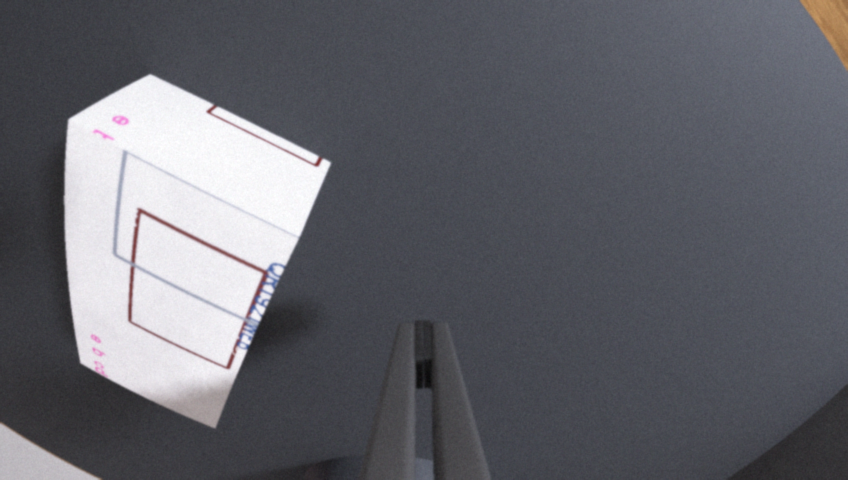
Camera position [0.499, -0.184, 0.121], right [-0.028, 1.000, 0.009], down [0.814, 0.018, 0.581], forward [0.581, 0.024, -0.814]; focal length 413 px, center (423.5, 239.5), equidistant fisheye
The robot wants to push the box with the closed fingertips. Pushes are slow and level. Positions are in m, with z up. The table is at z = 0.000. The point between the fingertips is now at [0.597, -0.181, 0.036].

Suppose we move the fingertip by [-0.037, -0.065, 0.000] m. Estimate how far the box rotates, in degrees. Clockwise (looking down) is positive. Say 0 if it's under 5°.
-23
